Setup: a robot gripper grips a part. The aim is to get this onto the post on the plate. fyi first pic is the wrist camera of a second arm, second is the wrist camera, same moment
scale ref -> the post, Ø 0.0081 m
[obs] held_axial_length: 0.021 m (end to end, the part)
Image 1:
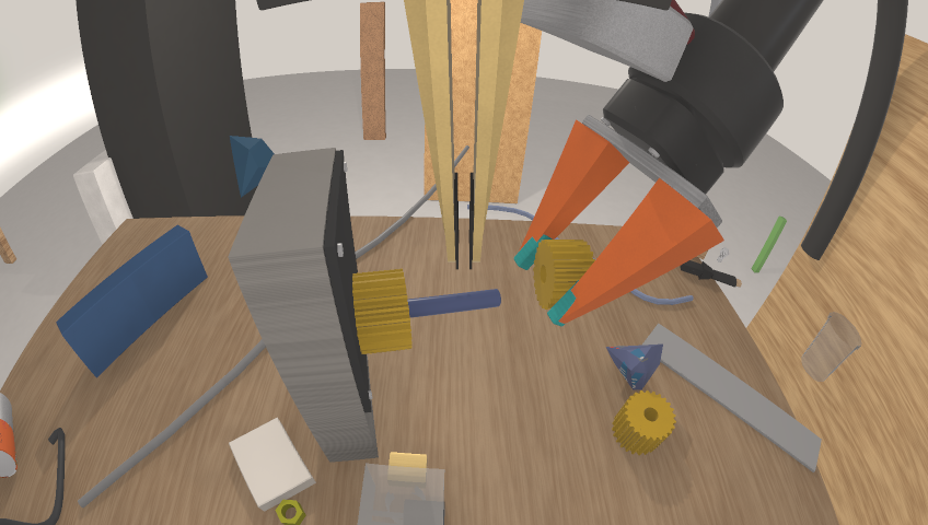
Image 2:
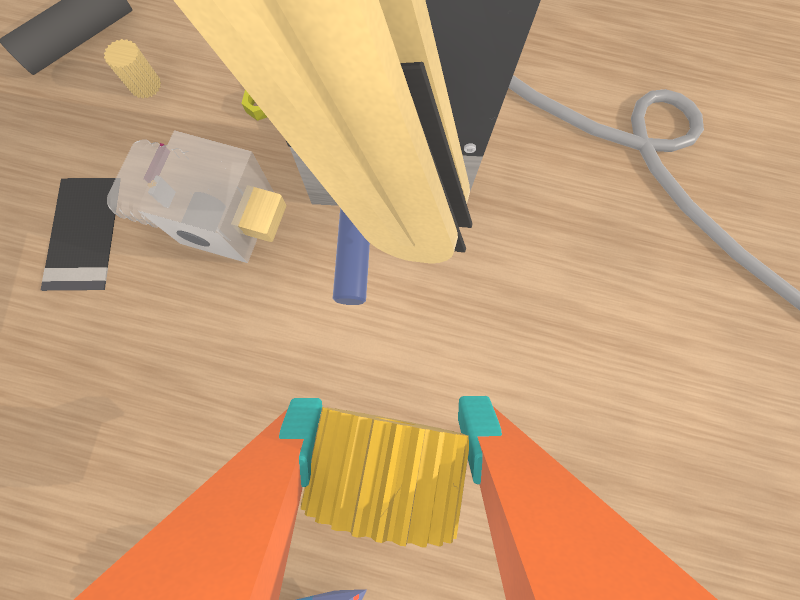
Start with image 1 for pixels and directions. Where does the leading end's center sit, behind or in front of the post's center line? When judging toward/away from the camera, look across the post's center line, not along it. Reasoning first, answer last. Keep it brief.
Image 1: leading end at x=543, y=274, post at x=498, y=297
Image 2: leading end at x=395, y=421, post at x=349, y=301
Let g be the gap along the axis, d the offset away from image 1's camera, and s the offset downward in image 1
s ≈ -8.1 mm
In image 1 it looks 23.1 mm out along the axis: 0.96 g - 0.3 d - 0.01 s = 23.1
In image 2 it looks 12.6 mm across the axis (right is positive): 0.78 d - 0.62 s = 12.6
Solving: g = 27.0 mm, d = 9.7 mm
Answer: behind
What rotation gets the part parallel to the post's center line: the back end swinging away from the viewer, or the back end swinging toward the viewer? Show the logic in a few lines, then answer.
Leading end at x=543, y=274
20 mm back along its center line: x=580, y=273
If it were straight, that would be at x=578, y=270
The difference has a component of 1.9 px toward the viewer
At about 0.97 px/mm, that's 1.9 / 0.97 = 2.0 mm
Its back end leans asin(2.0 / 20) = 6° that way, so its leading end points away from the viewer
Answer: away
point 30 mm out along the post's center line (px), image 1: x=559, y=289
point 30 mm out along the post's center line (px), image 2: x=339, y=431
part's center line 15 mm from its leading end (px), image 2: x=383, y=490
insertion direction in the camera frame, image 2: [0.05, -0.97, 0.24]
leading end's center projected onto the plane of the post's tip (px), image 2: x=401, y=305
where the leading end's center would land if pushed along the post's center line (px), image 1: x=490, y=280
